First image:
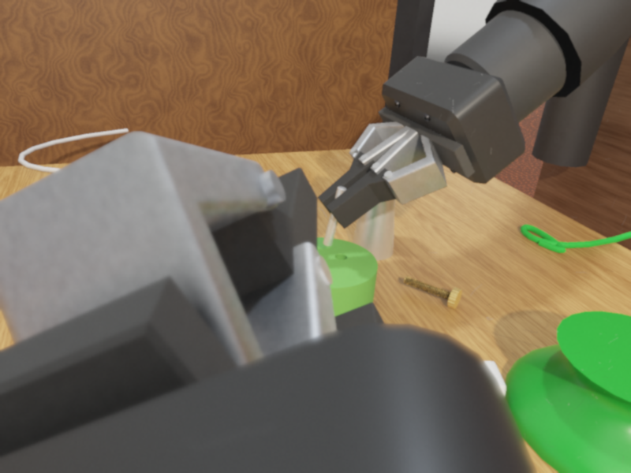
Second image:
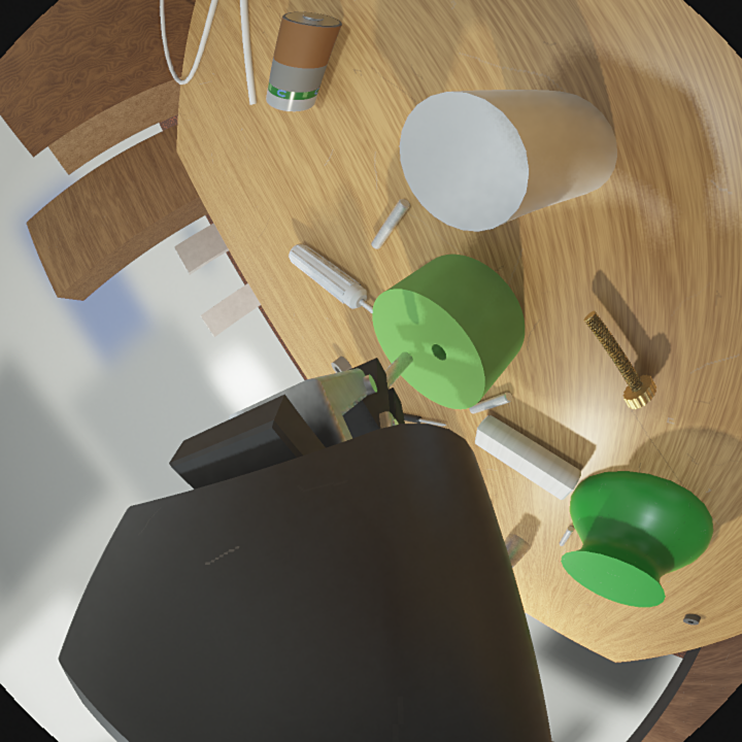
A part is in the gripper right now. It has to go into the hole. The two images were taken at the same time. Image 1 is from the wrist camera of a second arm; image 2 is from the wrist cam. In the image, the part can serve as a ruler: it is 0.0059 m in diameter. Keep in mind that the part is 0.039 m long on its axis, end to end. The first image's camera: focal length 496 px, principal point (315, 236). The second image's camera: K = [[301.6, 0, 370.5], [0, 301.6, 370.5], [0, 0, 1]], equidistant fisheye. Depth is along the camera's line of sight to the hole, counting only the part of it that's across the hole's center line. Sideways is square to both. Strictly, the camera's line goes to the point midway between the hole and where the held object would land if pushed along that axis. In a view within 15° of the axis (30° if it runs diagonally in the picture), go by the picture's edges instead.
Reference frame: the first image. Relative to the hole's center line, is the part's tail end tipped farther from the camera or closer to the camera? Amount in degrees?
Farther, 5°
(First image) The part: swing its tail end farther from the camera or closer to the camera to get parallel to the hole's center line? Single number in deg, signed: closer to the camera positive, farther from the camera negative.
5
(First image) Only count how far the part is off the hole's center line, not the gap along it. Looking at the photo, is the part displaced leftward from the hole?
Yes
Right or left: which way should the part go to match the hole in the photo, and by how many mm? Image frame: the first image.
Right, 9.6 mm
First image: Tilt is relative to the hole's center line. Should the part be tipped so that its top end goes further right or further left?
left
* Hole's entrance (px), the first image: (341, 256)
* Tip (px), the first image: (327, 244)
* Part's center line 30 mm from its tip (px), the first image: (338, 201)
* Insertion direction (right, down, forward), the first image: [-0.06, 0.89, 0.45]
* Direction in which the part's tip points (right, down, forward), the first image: [-0.23, 0.90, 0.37]
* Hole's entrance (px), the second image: (438, 352)
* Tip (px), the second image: (407, 356)
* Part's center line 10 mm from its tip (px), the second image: (394, 371)
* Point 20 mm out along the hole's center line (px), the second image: (406, 381)
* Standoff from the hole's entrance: 8.6 mm
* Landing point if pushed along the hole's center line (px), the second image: (421, 345)
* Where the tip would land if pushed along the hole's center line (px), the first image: (326, 256)
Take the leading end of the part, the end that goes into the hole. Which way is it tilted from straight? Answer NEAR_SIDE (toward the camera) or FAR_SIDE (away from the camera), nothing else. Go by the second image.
FAR_SIDE
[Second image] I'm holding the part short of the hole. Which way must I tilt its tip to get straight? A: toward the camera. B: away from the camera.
A
